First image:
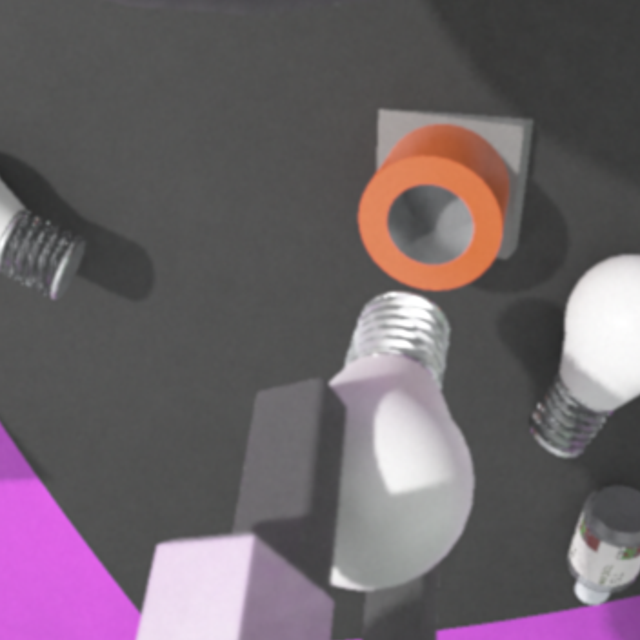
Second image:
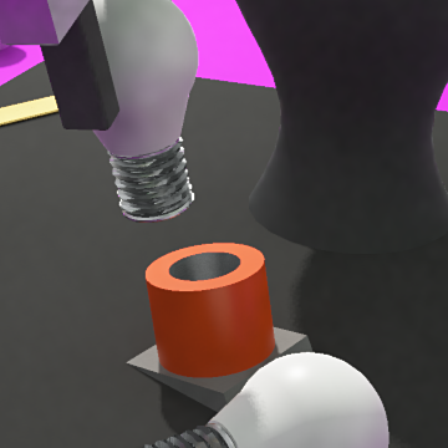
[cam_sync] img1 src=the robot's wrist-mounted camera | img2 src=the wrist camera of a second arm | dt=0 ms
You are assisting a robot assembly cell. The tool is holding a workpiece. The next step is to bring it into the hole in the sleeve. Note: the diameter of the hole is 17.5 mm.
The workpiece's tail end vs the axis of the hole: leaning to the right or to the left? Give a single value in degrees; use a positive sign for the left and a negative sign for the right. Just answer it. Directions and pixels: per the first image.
-6
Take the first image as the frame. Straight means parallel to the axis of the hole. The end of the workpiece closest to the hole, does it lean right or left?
It leans left.
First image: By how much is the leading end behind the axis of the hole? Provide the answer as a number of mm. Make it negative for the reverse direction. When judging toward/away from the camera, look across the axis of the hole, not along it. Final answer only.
+11.3
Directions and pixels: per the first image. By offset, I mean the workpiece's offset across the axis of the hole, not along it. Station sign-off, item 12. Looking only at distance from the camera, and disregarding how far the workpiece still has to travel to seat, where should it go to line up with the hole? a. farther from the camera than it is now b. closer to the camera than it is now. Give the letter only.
b
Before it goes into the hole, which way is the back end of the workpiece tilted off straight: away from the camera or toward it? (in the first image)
The back end is tilted 7° away from the camera.
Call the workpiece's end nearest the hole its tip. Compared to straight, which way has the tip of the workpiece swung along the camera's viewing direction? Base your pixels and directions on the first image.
Toward the camera
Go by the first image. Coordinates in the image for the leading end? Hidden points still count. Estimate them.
[404, 326]
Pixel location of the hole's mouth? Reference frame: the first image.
[429, 225]
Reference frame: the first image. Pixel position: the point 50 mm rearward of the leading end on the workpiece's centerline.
[348, 561]
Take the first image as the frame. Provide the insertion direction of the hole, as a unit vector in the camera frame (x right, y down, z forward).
[0.32, -0.49, 0.81]
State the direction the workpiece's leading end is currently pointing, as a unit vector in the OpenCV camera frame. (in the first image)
[0.26, -0.62, 0.75]
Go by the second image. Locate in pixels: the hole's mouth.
[204, 265]
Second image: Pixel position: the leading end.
[157, 206]
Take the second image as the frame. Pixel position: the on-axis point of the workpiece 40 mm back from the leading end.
[122, 41]
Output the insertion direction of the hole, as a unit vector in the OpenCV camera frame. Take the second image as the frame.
[0.14, 0.96, 0.26]
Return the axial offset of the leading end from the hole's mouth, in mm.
19.2 mm
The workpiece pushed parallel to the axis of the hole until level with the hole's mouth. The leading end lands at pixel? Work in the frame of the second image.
[170, 283]
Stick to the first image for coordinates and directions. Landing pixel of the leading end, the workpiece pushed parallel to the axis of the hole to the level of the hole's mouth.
[422, 276]
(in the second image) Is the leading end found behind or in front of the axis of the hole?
In front
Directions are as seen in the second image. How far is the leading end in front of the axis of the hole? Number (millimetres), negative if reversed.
+7.7
